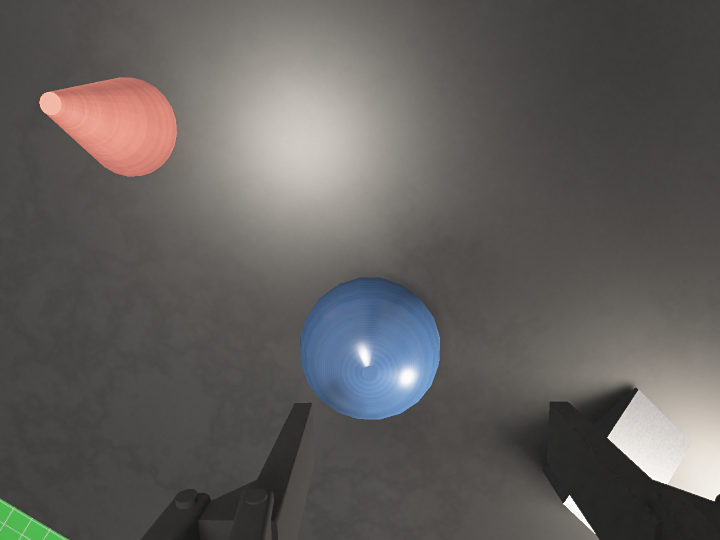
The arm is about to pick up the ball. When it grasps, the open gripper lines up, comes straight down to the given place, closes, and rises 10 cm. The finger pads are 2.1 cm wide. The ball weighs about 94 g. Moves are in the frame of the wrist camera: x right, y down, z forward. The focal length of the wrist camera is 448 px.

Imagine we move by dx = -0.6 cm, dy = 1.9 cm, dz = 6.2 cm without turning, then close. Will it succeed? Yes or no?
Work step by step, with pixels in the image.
Open fingertips: (313, 425) and (478, 424)
Their height above the table: 4.5 cm
Way in: clear.
The fingers overlap it by 1.2 cm from their tips.
They only catch its edge, so the first finger pushes it aside.
Answer: No
